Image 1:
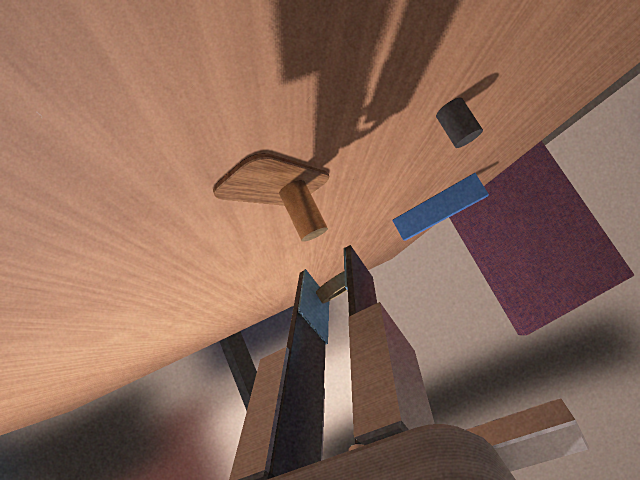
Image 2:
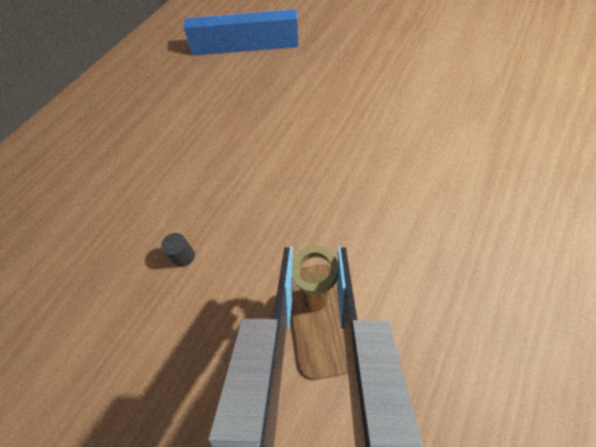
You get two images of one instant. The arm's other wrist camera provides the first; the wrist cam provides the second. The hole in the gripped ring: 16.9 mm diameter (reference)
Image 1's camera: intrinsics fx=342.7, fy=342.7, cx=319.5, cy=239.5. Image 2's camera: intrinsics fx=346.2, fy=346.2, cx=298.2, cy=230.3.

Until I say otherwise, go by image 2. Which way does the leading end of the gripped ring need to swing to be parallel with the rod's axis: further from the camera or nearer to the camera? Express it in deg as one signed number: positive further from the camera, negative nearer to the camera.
-1

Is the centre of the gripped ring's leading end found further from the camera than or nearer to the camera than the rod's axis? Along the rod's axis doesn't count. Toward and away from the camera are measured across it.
Nearer

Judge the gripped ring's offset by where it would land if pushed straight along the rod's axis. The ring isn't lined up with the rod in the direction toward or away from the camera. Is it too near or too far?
Too near

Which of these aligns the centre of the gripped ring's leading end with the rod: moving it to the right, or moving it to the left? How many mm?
Left, 0.1 mm

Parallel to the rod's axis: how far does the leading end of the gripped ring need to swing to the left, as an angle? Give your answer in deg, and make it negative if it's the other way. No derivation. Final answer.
+7
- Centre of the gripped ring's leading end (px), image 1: [335, 280]
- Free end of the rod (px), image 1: [314, 234]
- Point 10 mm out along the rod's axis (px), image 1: [322, 250]
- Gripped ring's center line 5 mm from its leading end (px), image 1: [340, 288]
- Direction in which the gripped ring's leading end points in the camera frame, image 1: [-0.53, -0.81, 0.26]
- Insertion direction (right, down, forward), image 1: [-0.43, -0.88, 0.21]
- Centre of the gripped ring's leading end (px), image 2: [315, 272]
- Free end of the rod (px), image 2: [315, 284]
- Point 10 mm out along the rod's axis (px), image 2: [315, 278]
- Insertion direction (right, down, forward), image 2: [0.04, 0.47, 0.88]
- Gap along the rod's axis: 27.8 mm
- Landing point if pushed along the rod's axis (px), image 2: [315, 289]
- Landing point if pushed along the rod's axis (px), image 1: [312, 234]

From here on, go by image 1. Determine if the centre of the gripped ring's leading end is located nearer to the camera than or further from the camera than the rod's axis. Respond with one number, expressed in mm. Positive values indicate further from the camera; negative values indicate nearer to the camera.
-2.7

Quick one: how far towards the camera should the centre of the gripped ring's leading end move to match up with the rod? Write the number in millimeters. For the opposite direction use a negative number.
-2.7
